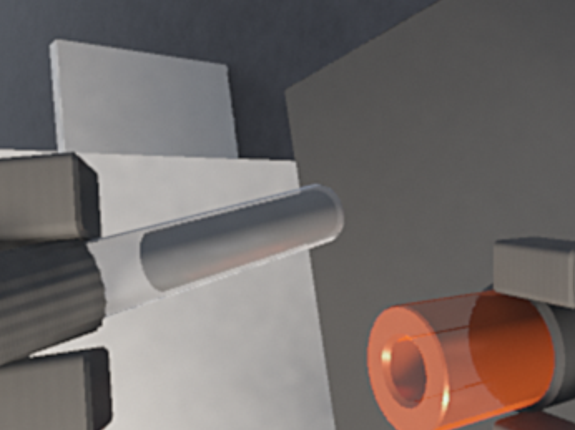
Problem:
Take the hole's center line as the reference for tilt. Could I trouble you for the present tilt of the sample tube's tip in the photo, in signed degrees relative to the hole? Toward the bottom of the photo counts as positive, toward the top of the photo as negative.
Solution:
-11.8°

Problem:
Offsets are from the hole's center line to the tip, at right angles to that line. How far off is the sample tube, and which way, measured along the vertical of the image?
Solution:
26.7 mm toward the top

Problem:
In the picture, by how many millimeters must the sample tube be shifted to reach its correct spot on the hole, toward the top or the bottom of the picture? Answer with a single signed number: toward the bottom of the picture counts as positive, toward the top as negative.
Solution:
+26.7 mm

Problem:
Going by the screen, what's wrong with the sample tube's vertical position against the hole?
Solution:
It's high

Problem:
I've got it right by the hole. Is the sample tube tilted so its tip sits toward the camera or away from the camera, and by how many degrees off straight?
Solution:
Tip away from the camera, 11.1°

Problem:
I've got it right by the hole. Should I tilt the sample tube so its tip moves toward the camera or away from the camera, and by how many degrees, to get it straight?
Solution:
Tip toward the camera, 11.1°

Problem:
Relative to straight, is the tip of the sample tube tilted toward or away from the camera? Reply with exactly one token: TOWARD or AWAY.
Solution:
AWAY
